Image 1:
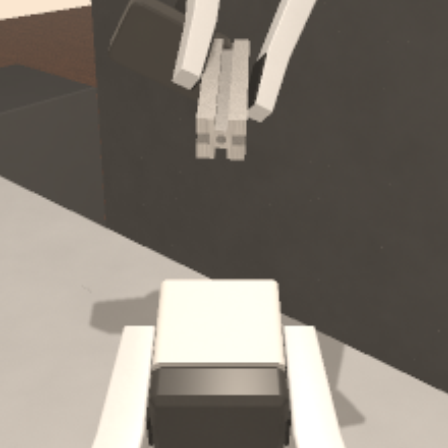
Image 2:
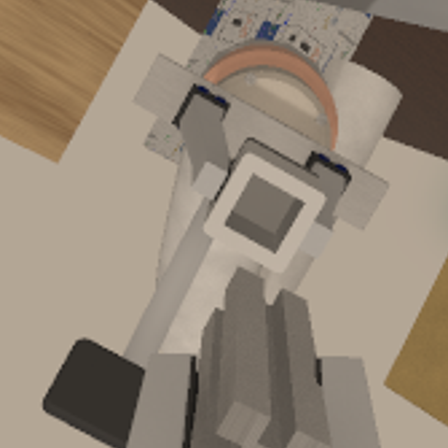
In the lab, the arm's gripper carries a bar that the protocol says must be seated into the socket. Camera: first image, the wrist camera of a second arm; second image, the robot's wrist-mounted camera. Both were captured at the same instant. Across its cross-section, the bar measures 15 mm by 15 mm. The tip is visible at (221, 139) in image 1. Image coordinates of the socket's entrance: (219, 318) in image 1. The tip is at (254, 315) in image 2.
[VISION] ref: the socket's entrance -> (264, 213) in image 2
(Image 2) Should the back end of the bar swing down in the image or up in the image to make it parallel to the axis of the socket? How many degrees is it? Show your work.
Tip at (254, 315)
30 mm back along its center line: (256, 395)
If it were straight, that would be at (253, 383)
The difference has a component of 11.5 px down in the image
At about 5.96 px/mm, that's 11.5 / 5.96 = 1.9 mm
Its back end leans asin(1.9 / 30) = 4° that way, so its tip points up in the image
So: 4° up
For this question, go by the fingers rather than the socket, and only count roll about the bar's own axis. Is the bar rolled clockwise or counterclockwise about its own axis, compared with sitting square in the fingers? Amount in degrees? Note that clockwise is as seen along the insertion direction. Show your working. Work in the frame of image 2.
Across its tip, its midline runs from (220, 298) to (288, 332)
Square in the fingers, that would run from (215, 315) to (293, 315)
So it's rolled about 27° clockwise
So: 27° clockwise
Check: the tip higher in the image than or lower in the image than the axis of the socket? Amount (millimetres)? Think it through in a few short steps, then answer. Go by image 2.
Tip at (254, 315), socket at (264, 213)
Gap along the axis ≈ 65.3 mm
Pushed straight in, it lands at (256, 228)
Its miss has a component of 14.4 px down in the image
Scale that way ≈ 3.62 px/mm
Offset = 14.4 / 3.62 = 4.0 mm
So: 4.0 mm lower
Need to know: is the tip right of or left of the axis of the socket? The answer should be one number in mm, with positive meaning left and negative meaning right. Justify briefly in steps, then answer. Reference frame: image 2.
Tip at (254, 315), socket at (264, 213)
Gap along the axis ≈ 65.3 mm
Pushed straight in, it lands at (256, 228)
Its miss has a component of 7.9 px left
Scale that way ≈ 3.7 px/mm
Offset = 7.9 / 3.7 = 2.1 mm
So: 2.1
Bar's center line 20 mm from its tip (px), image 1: (224, 102)
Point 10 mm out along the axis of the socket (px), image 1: (219, 285)
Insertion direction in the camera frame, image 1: [0.00, 0.59, -0.81]
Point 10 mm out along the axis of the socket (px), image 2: (264, 223)
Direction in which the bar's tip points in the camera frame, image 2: [-0.01, -0.21, 0.98]
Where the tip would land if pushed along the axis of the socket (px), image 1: (219, 305)
